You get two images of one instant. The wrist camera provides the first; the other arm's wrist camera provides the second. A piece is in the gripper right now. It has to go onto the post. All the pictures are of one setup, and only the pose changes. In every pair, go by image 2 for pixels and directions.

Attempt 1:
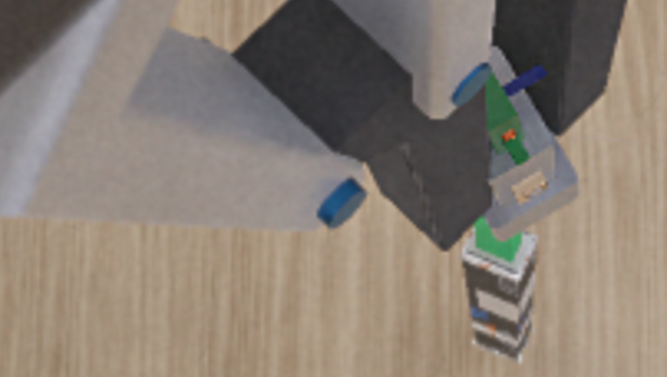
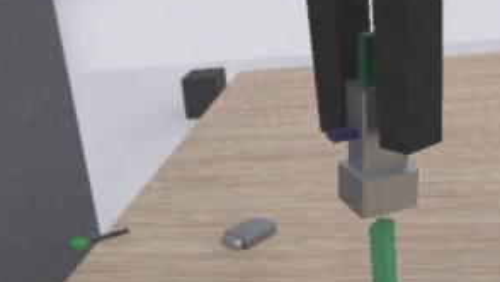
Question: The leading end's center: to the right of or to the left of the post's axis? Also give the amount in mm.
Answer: 0.9 mm left
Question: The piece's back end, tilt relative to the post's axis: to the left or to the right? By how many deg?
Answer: 3.9° right
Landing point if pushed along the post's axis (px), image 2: [378, 219]

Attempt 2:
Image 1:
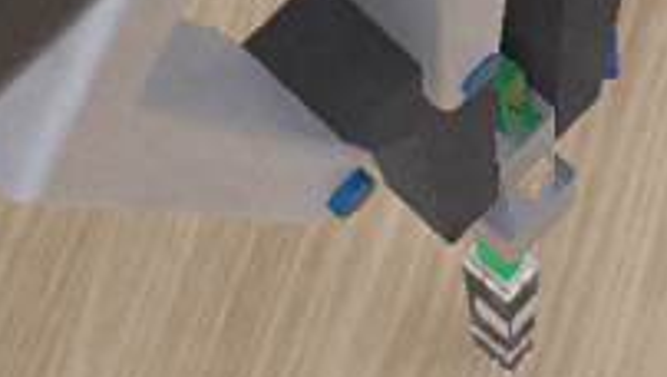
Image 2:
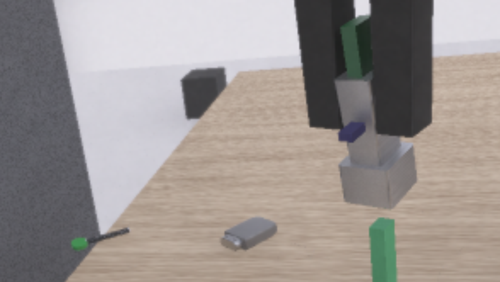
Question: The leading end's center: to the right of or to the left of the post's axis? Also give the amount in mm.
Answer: 0.3 mm right
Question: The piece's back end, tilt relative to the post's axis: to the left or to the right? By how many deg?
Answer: 4.1° left
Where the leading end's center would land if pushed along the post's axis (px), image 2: [382, 221]

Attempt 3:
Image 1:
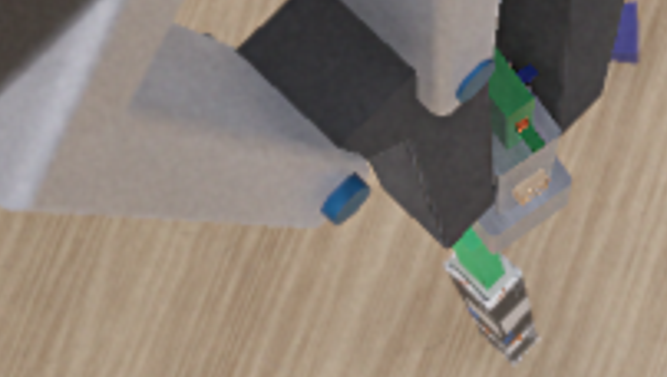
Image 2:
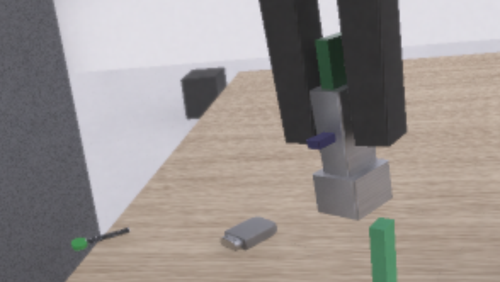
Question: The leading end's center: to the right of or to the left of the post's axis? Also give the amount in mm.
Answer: 6.5 mm left
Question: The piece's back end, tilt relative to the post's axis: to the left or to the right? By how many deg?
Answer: 3.2° left
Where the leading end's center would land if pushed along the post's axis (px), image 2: [356, 218]
